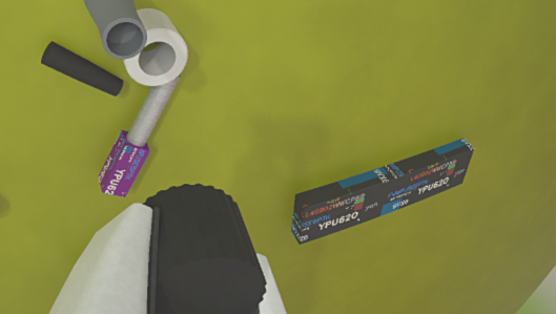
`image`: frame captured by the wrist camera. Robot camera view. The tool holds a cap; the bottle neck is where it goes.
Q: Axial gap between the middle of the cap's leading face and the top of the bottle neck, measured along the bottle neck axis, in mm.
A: 81.9 mm
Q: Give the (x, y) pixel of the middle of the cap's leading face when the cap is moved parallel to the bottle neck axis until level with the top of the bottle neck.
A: (116, 40)
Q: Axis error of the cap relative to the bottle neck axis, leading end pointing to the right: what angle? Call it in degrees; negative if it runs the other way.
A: +5.0
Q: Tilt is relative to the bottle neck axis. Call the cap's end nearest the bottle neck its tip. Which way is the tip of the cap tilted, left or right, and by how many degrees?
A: Right, 5.0 degrees
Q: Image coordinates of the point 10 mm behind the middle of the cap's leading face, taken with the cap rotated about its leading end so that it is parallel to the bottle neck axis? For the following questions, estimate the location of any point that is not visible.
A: (200, 268)
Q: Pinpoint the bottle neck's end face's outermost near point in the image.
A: (117, 19)
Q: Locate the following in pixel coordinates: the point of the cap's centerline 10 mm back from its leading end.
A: (195, 268)
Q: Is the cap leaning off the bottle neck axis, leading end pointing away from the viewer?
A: Yes
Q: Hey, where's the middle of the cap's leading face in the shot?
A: (185, 227)
